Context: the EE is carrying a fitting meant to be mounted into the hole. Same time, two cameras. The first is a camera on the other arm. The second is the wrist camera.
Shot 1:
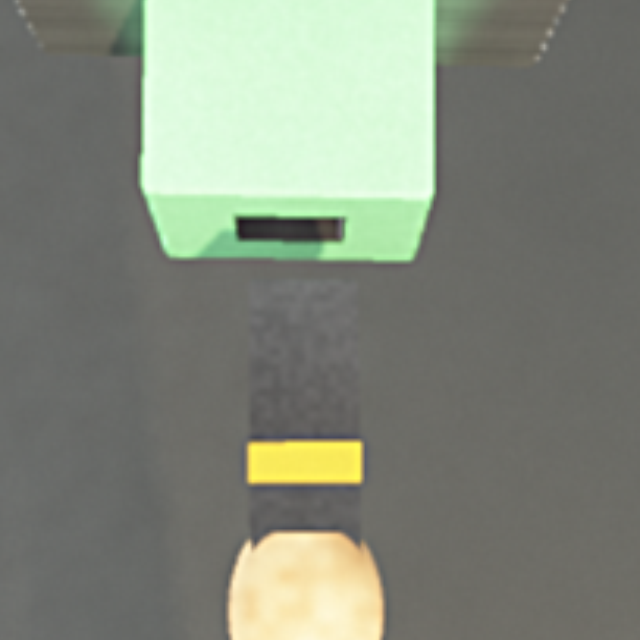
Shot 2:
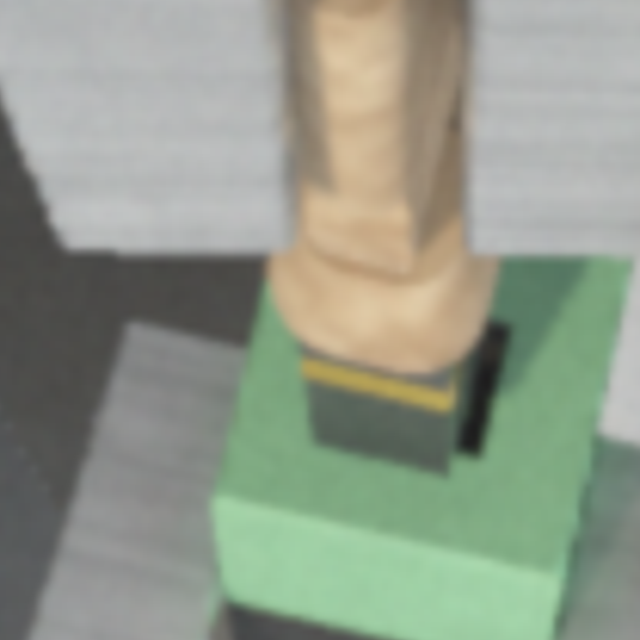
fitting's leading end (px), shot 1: (302, 290)
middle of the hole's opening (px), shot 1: (290, 229)
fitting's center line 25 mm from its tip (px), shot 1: (306, 639)
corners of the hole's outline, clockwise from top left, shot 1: (235, 215), (343, 217), (341, 242), (239, 240)
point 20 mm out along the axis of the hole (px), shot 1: (287, 496)
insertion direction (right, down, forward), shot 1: [0.00, -0.99, 0.13]
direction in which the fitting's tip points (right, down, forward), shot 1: [-0.02, -0.99, 0.15]
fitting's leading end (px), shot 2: (396, 397)
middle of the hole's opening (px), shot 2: (426, 375)
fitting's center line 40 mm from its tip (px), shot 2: (383, 87)
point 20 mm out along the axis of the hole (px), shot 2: (434, 233)
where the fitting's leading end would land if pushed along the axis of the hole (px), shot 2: (395, 430)
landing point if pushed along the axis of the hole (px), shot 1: (302, 218)
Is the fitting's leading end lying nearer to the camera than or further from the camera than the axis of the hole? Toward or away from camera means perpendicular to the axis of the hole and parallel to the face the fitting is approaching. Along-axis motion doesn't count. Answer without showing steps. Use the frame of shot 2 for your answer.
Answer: nearer
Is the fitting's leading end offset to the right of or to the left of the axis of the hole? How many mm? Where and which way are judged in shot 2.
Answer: left, 2 mm
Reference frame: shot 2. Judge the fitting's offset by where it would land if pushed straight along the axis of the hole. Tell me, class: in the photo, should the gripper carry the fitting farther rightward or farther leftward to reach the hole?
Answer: It should carry it farther rightward.
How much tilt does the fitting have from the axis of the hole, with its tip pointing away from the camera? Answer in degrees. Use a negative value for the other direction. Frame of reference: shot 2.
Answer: 1
